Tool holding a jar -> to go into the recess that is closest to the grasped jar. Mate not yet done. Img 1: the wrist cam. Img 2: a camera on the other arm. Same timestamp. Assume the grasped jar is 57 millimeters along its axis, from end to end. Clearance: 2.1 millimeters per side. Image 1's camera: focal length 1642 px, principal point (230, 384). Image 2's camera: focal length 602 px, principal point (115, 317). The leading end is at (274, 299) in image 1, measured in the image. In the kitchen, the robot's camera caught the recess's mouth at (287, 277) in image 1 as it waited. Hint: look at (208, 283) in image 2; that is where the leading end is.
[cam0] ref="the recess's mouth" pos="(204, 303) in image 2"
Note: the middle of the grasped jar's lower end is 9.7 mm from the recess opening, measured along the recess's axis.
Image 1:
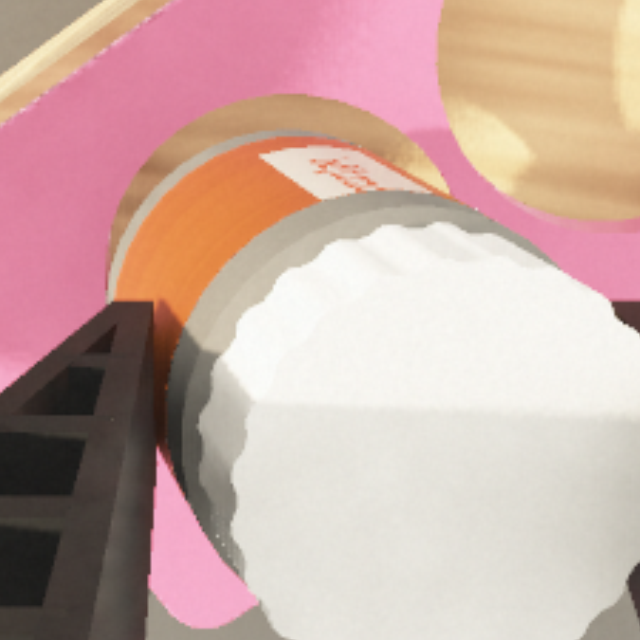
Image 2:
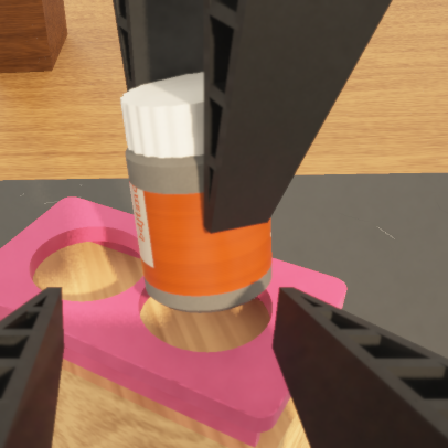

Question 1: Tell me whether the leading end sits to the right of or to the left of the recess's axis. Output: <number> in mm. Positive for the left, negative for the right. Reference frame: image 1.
1.7

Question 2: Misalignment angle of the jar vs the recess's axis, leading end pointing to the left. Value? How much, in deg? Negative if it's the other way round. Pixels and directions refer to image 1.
13
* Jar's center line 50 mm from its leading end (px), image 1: (428, 454)
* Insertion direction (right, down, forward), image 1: [0.00, -0.31, 0.95]
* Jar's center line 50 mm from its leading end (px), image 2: (192, 114)
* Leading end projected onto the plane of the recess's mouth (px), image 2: (207, 307)
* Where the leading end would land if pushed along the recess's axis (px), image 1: (272, 277)

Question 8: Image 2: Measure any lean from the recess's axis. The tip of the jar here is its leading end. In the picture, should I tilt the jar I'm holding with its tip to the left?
Yes

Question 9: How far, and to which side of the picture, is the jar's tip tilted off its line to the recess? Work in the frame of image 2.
6° to the right
